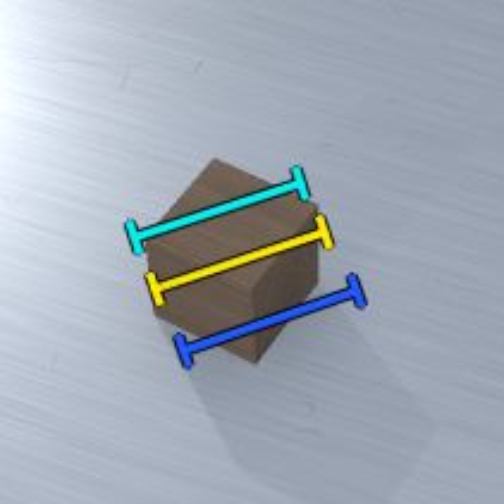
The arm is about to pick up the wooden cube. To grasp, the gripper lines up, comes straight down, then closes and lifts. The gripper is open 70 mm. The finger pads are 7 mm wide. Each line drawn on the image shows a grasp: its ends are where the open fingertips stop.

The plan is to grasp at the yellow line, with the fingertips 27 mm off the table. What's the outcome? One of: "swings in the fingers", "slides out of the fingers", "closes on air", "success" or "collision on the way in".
success
